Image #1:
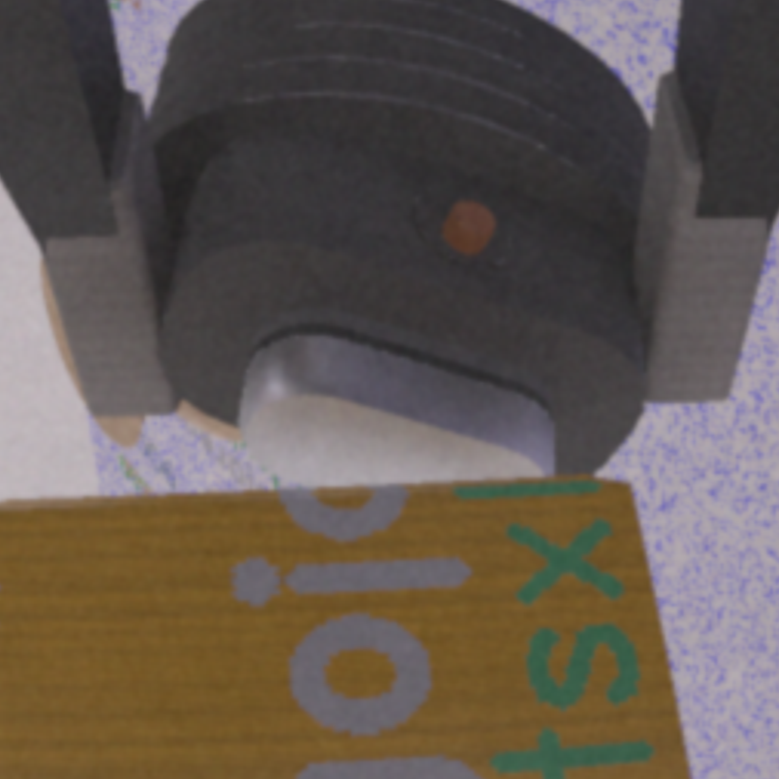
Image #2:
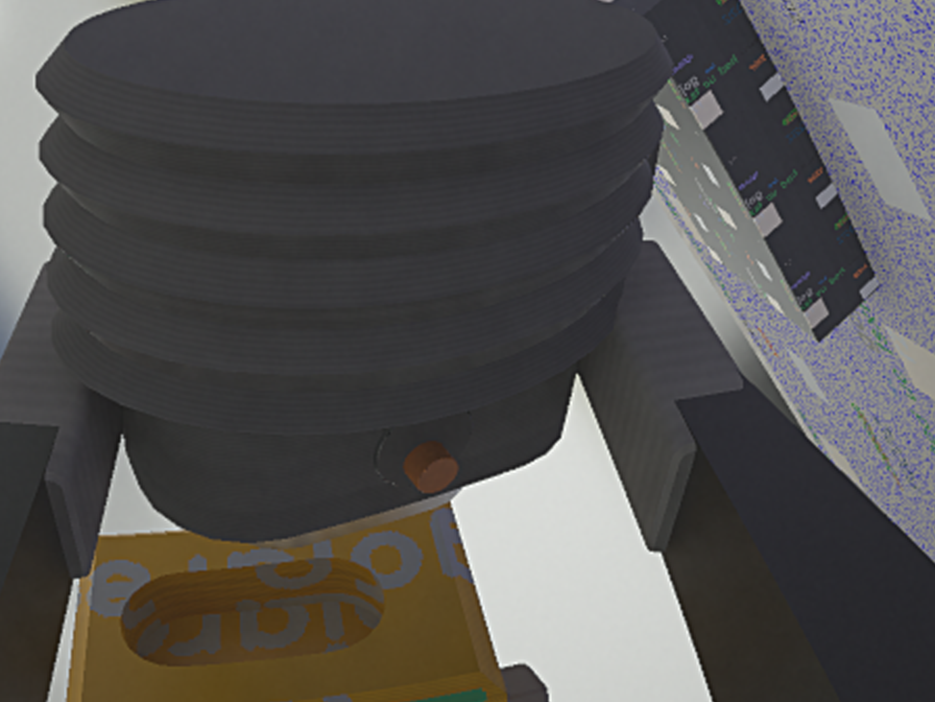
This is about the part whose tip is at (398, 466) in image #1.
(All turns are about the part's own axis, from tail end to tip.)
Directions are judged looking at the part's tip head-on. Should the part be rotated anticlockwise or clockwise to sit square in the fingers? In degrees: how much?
23° anticlockwise
